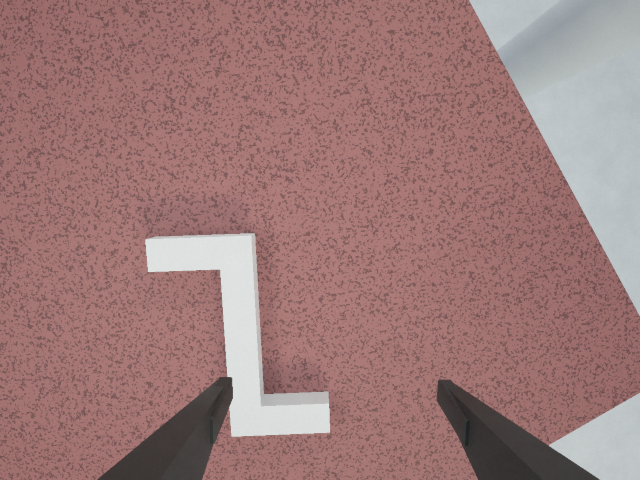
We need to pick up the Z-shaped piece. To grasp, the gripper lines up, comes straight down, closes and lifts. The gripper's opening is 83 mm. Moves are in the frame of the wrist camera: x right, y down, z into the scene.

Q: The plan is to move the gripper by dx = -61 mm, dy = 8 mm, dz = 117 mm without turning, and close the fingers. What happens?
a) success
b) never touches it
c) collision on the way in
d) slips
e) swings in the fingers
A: a
